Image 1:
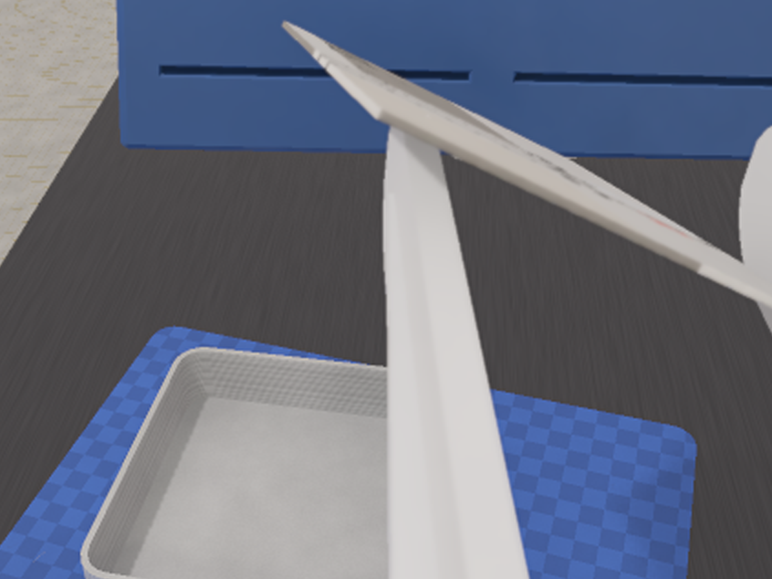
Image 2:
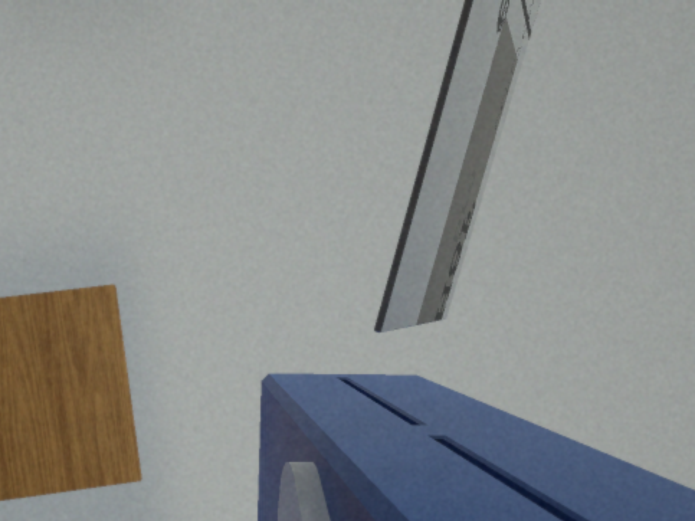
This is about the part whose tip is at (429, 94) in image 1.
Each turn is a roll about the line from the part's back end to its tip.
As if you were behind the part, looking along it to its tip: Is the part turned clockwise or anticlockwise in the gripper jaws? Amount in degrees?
Clockwise, 25 degrees
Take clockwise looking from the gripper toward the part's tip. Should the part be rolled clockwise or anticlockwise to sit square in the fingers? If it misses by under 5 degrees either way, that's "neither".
Anticlockwise
